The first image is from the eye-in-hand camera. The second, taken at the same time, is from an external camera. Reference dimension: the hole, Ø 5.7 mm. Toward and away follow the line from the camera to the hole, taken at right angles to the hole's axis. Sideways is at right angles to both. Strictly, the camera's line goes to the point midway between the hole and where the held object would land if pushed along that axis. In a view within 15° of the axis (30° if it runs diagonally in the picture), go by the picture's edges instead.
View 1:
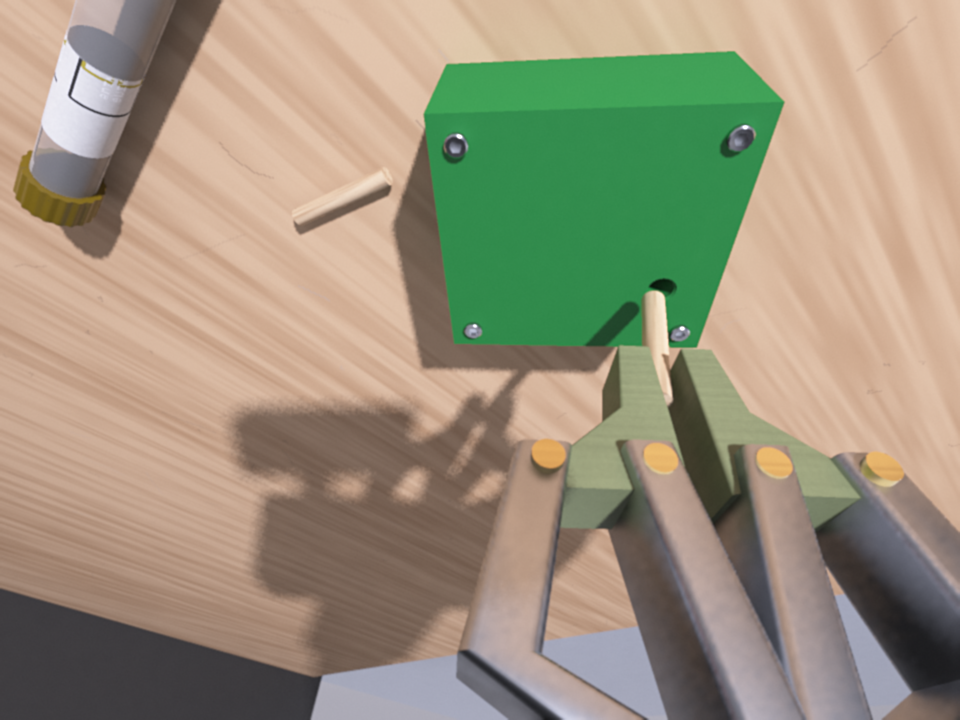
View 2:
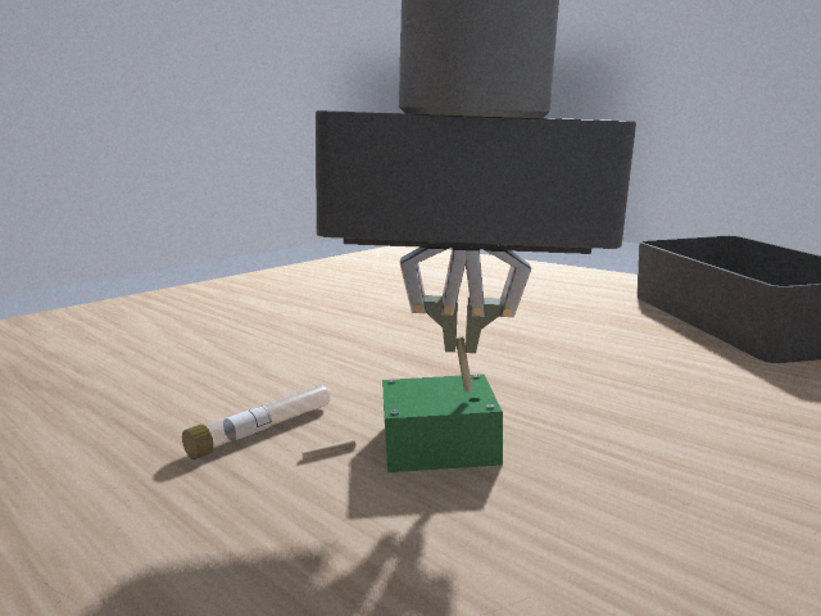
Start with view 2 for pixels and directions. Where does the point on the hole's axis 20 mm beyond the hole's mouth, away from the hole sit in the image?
[473, 364]
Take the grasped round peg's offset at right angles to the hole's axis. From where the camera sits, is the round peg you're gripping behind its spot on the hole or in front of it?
Behind
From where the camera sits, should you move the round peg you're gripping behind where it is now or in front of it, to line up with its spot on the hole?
In front
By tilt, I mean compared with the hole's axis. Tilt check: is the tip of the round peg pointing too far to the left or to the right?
right
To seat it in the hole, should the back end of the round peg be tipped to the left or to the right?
right
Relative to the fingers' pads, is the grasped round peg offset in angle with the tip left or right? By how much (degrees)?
right, 12°
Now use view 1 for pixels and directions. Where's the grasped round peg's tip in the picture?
[653, 300]
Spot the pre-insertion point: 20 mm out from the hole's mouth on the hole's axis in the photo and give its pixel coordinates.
[678, 352]
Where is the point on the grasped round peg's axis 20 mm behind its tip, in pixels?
[655, 361]
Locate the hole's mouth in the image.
[661, 290]
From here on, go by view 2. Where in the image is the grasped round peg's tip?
[468, 390]
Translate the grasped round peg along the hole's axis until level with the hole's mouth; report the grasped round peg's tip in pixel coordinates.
[468, 399]
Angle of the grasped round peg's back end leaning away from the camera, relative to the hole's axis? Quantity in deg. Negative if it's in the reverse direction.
2
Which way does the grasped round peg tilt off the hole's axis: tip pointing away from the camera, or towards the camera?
towards
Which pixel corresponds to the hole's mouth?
[474, 399]
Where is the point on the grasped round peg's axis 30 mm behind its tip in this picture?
[459, 337]
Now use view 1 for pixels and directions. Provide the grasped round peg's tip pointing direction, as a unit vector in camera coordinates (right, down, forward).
[0.23, -0.66, 0.71]
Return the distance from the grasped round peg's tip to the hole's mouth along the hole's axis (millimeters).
5.2 mm
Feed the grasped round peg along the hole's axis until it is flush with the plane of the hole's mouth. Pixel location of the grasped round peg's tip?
[649, 285]
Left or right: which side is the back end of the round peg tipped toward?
Left
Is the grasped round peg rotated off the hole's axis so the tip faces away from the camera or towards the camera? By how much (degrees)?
away, 6°
